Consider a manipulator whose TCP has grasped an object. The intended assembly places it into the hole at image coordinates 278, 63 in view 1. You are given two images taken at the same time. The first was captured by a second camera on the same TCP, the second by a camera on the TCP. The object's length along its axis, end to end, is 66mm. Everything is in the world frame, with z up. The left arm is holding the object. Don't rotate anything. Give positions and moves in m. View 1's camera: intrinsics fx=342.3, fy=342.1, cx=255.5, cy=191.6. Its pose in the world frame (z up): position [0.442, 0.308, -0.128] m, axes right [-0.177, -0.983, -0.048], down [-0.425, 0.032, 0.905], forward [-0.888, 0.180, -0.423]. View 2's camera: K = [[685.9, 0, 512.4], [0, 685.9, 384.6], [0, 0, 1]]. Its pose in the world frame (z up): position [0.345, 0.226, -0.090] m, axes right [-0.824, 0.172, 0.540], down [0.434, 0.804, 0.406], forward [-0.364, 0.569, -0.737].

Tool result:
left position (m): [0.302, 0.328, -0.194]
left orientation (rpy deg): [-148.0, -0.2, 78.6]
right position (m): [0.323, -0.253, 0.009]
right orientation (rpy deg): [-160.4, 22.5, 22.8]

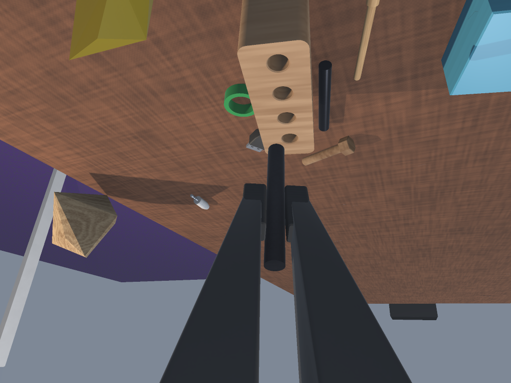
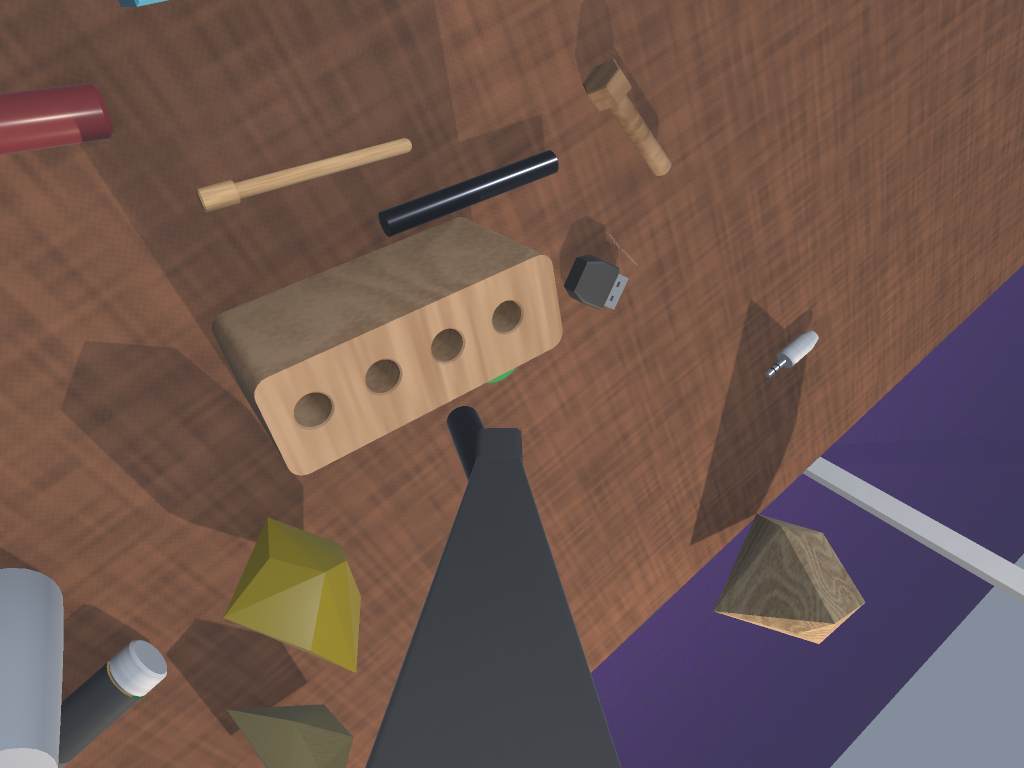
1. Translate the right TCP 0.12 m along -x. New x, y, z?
[0.203, -0.253, 0.009]
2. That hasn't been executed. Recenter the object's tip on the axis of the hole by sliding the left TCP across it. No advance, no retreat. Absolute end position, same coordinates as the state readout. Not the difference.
[0.331, 0.324, -0.194]
